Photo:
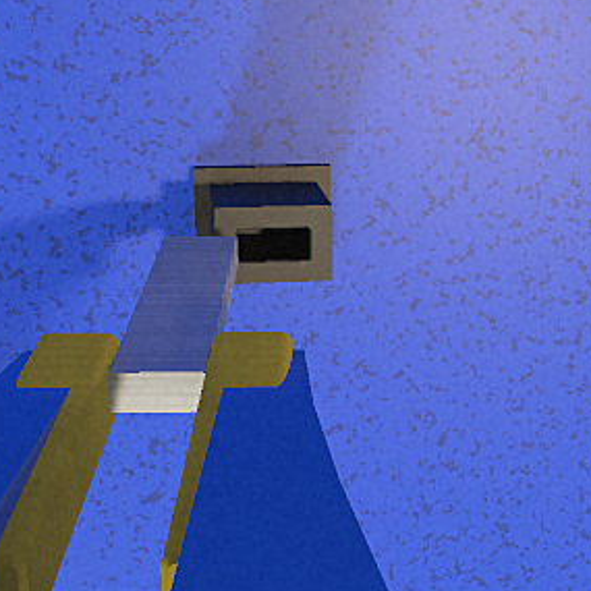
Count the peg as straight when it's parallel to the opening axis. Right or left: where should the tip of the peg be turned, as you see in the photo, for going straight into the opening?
left

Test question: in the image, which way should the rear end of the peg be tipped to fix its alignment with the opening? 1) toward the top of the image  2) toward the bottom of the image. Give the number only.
1

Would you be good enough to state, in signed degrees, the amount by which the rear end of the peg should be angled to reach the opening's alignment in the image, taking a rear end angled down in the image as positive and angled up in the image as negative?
-5°

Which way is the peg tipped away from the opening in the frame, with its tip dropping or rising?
rising

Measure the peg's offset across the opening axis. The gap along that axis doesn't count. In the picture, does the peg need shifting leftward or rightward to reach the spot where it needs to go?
It needs shifting rightward.

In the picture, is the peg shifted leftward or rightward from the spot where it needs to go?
It's shifted leftward.

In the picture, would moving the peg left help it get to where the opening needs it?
No
